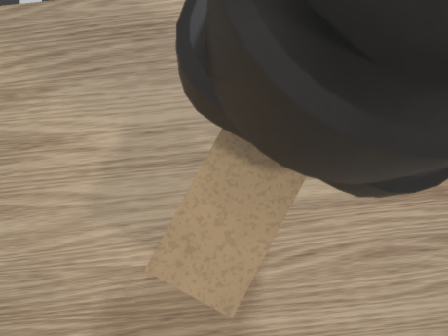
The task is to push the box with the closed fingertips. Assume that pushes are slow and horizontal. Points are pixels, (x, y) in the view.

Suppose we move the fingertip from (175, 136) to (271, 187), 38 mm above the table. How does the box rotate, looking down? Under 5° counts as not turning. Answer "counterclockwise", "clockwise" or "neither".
clockwise
